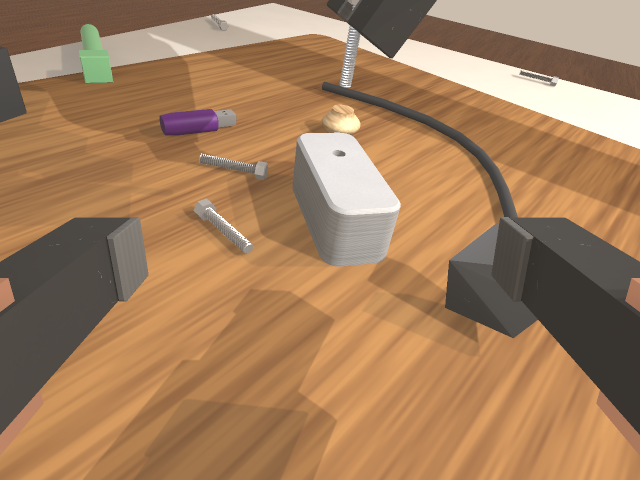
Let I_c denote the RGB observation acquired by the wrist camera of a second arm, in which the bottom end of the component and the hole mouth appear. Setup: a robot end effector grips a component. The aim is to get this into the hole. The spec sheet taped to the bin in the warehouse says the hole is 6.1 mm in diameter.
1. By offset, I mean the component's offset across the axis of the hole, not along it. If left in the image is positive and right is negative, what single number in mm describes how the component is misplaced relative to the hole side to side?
+2.1 mm
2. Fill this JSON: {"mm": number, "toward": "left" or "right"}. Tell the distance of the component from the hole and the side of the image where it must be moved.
{"mm": 2.1, "toward": "right"}
